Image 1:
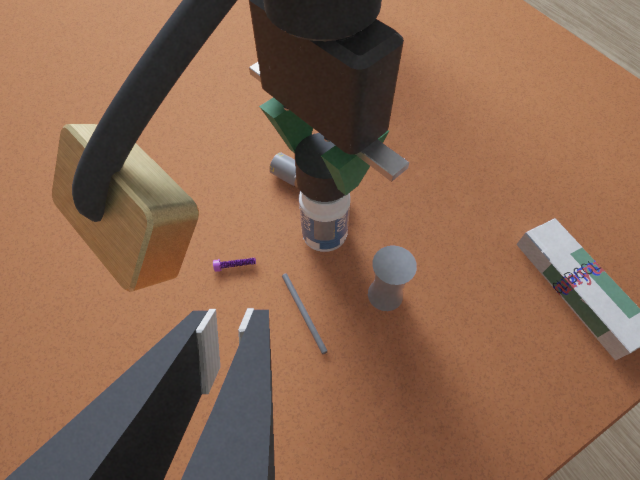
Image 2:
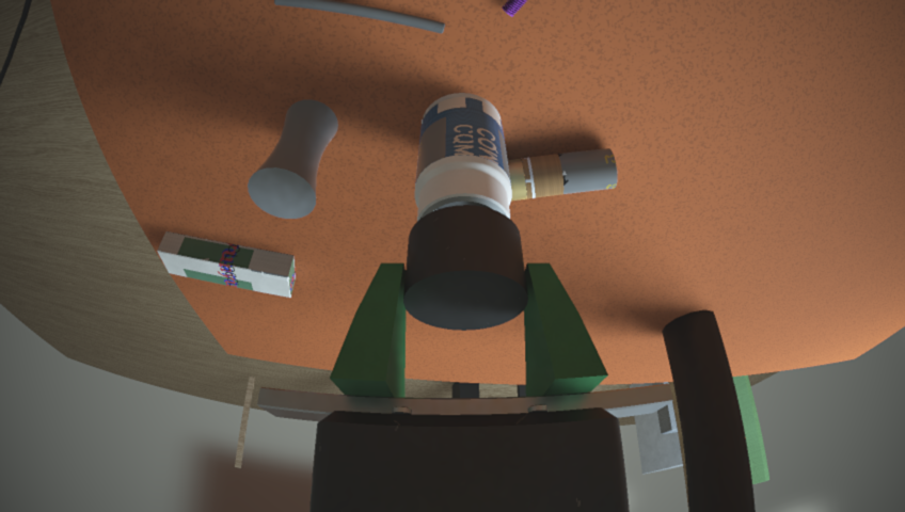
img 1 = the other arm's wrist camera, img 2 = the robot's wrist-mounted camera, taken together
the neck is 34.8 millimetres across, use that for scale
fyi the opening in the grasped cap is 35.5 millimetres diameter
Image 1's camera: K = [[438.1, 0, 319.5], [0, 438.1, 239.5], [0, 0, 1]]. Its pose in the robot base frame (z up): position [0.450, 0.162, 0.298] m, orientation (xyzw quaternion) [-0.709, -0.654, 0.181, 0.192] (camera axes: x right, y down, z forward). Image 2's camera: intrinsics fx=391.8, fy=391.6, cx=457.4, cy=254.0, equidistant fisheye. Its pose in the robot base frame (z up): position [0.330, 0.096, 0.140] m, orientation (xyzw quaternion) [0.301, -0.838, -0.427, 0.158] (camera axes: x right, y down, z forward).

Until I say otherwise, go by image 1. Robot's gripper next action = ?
It's lined up and straight, so slide it straight on.
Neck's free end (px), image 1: (324, 185)
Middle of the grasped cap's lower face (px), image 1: (324, 178)
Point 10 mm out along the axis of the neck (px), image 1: (324, 176)
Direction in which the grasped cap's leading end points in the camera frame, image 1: [0.00, 0.51, 0.86]
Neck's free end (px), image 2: (464, 227)
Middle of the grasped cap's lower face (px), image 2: (464, 242)
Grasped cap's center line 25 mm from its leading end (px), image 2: (465, 304)
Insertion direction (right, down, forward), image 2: [-0.01, -0.81, 0.59]
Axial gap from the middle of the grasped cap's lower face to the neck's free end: 7 mm
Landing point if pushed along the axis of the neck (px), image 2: (464, 227)
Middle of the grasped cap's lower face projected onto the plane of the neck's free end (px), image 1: (324, 185)
